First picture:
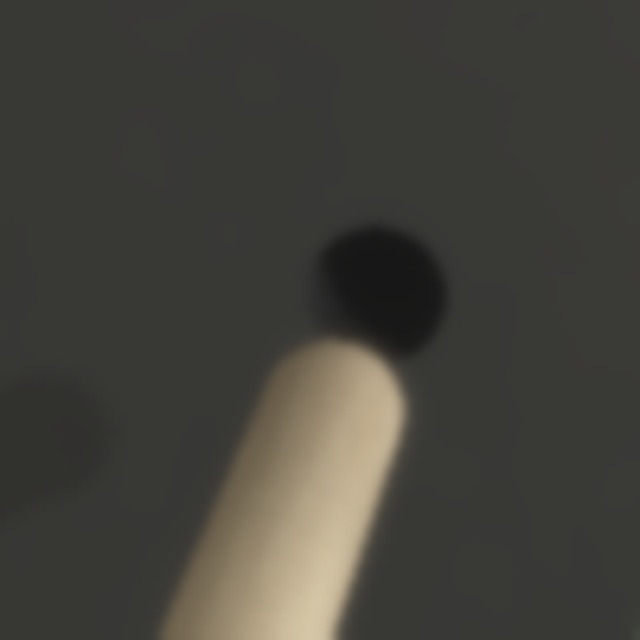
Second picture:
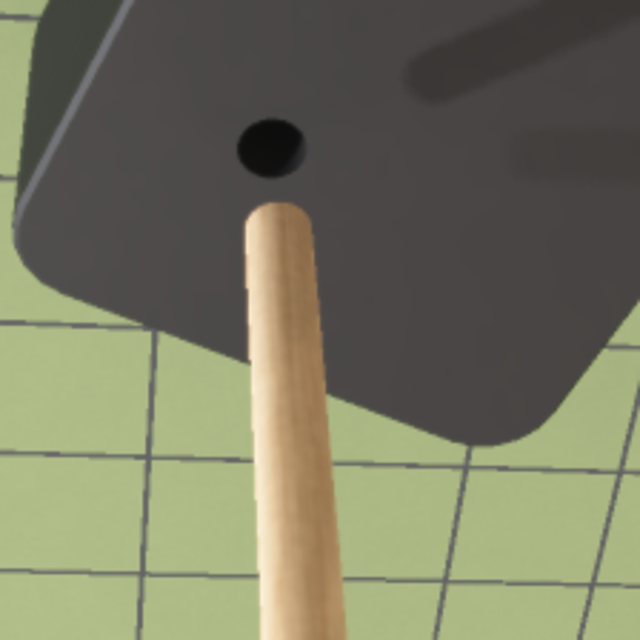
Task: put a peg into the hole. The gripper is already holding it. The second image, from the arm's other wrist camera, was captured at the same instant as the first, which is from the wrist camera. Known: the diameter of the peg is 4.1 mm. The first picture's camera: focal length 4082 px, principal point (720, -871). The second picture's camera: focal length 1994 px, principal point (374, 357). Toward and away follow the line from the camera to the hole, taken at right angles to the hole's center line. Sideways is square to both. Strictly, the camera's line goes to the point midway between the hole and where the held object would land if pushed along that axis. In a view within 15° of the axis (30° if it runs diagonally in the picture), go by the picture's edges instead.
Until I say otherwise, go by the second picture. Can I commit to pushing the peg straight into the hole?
Yes. It's lined up and straight, so guide it straight in.
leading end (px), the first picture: (332, 410)
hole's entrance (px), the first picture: (376, 295)
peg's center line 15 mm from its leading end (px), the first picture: (252, 620)
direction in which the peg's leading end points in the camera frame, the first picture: [0.05, -0.06, 1.00]
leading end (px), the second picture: (278, 229)
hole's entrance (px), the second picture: (272, 148)
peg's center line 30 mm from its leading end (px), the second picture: (299, 564)
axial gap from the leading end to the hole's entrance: 9.7 mm
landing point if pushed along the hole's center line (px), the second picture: (272, 147)
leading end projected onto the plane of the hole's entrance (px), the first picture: (375, 299)
